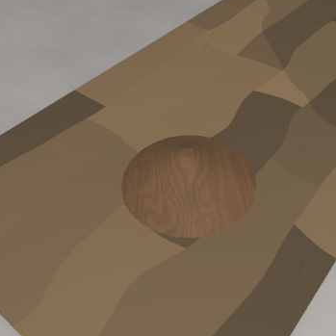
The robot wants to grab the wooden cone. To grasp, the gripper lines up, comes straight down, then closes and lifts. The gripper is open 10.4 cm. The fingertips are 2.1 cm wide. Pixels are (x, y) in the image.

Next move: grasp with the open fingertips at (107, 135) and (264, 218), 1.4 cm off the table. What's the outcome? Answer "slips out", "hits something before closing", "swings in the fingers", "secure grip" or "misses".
slips out
